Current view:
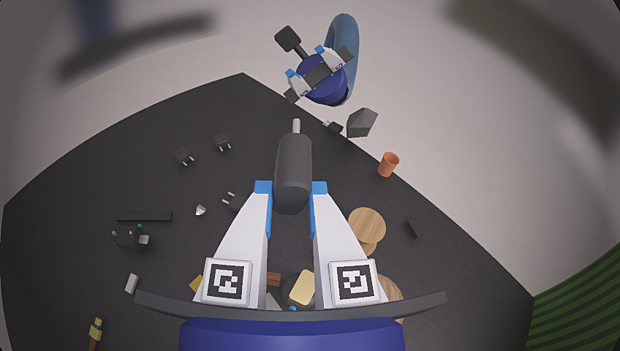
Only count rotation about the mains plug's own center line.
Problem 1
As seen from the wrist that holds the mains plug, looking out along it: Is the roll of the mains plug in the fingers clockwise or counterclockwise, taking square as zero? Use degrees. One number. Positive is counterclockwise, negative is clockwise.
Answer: -9

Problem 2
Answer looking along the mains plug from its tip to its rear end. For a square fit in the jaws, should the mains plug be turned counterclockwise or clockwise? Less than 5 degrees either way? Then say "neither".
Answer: clockwise

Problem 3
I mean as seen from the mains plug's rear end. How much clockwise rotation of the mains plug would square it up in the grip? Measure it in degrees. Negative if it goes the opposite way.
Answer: -9
